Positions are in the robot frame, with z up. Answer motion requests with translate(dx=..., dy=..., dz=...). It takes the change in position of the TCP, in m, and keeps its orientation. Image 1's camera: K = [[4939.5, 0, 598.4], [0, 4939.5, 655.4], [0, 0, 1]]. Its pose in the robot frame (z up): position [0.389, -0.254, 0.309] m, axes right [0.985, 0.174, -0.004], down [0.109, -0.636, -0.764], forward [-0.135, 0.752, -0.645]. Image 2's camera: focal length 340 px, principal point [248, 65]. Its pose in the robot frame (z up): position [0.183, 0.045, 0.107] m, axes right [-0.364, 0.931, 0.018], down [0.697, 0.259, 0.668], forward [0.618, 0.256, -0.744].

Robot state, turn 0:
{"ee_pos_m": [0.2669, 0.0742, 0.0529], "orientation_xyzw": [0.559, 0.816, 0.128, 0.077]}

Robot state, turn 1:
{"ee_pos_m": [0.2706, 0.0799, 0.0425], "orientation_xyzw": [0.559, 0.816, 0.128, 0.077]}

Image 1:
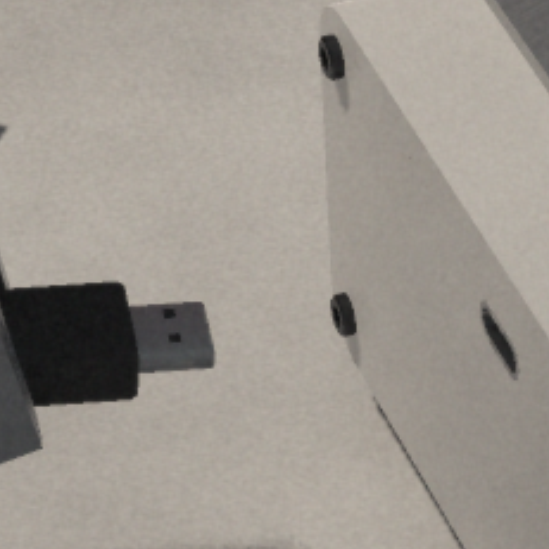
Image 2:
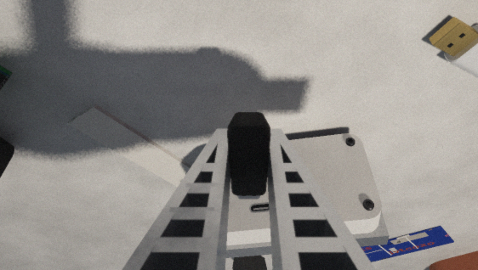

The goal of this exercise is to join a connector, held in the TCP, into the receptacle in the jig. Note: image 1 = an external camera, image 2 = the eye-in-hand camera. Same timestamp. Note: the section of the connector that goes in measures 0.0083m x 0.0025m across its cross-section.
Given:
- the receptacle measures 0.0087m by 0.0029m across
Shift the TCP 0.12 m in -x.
translate(dx=-0.1200, dy=0.0000, dz=0.0000)
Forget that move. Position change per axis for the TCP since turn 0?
[0.0037, 0.0057, -0.0104]
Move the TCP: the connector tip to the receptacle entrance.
translate(dx=0.0233, dy=0.0148, dz=-0.0085)
